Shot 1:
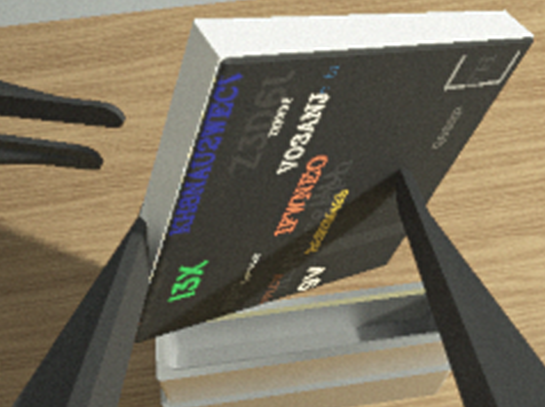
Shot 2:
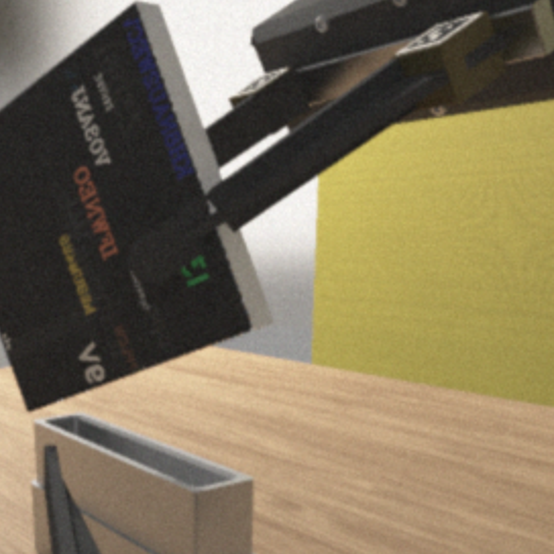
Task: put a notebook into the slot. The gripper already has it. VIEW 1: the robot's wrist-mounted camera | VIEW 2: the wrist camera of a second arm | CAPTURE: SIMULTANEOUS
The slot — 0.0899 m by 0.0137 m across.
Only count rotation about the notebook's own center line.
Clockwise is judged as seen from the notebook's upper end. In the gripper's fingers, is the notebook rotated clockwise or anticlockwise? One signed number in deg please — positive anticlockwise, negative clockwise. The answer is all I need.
30
